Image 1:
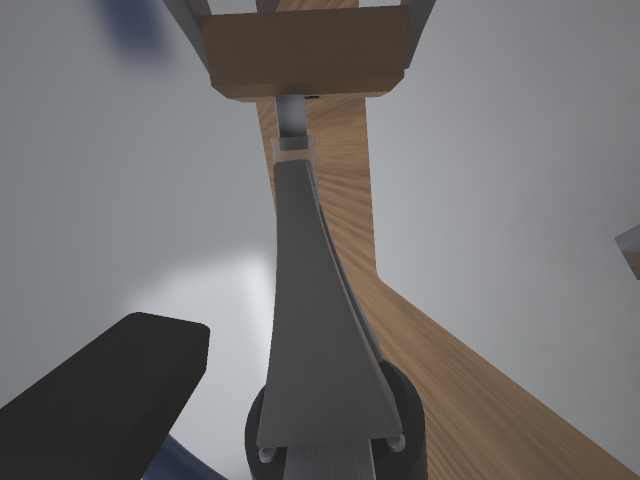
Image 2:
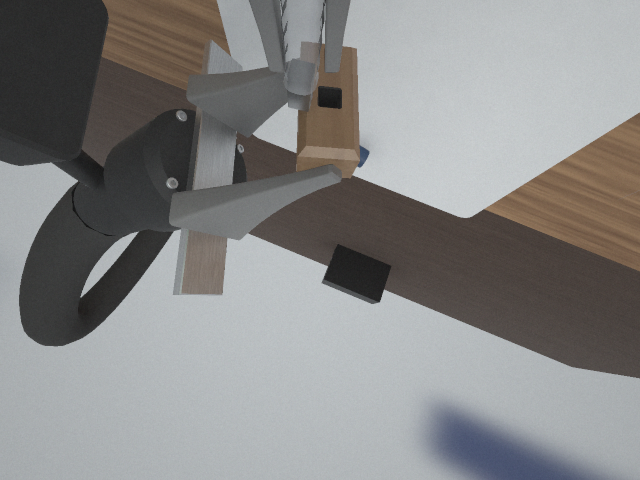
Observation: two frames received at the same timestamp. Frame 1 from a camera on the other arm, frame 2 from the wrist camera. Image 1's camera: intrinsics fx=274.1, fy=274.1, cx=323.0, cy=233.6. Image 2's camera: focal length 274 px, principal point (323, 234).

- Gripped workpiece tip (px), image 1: (288, 96)
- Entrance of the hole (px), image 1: (304, 97)
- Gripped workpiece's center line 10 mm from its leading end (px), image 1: (293, 140)
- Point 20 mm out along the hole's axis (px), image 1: (308, 172)
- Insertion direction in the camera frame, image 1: [-0.04, -0.93, -0.37]
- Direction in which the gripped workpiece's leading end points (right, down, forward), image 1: [-0.07, -0.94, -0.34]
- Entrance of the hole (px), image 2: (329, 97)
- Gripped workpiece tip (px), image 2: (300, 101)
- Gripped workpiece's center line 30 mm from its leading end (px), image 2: (303, 1)
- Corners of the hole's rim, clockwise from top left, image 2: (319, 86), (340, 89), (340, 108), (318, 105)
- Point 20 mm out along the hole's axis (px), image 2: (342, 43)
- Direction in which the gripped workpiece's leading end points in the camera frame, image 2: [-0.10, 0.26, 0.96]
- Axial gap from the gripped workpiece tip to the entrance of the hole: 0.4 mm
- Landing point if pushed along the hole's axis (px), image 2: (300, 102)
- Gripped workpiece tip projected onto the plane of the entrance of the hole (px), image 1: (288, 94)
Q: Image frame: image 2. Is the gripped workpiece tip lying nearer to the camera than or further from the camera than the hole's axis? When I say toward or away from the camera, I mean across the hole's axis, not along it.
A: Nearer
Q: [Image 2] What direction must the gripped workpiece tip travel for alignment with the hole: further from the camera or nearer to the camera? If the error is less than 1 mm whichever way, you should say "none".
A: Further
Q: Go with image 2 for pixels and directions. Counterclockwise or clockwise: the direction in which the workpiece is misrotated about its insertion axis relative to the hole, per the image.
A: clockwise
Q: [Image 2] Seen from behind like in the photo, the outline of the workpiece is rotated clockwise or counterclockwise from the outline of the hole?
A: clockwise
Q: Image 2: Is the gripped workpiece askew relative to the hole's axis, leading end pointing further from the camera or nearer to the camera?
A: Nearer
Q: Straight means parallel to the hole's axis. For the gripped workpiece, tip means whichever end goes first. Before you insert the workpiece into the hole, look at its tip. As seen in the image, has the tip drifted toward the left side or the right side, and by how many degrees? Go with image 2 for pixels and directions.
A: The right side, 2 degrees
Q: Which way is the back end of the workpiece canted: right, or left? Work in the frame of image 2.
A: It's canted left.
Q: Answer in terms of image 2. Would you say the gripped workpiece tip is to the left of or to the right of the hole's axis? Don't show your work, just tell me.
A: Left
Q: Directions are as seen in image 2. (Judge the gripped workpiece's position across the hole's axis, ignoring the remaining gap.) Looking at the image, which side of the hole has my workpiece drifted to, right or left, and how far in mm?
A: Left, 9.2 mm
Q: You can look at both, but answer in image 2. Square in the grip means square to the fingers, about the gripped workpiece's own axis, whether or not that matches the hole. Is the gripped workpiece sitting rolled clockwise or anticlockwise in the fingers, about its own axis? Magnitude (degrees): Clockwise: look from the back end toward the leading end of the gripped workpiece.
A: Clockwise, 10 degrees
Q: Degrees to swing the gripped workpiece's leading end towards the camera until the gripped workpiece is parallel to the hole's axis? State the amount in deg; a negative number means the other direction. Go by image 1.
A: 2
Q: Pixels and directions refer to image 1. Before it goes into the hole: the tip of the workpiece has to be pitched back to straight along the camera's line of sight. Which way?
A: Toward the lens
